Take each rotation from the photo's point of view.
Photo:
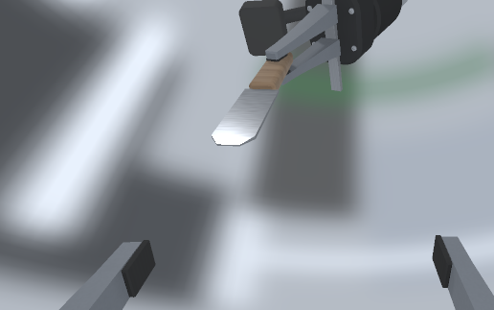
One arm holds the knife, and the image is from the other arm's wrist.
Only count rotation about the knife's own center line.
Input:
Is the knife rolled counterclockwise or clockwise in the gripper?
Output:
Clockwise
